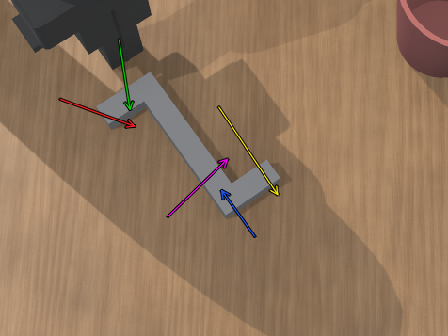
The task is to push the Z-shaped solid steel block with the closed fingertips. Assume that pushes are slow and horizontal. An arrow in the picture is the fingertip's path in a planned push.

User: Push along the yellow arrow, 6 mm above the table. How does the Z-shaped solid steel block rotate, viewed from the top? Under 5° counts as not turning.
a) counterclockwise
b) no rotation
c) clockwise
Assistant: c
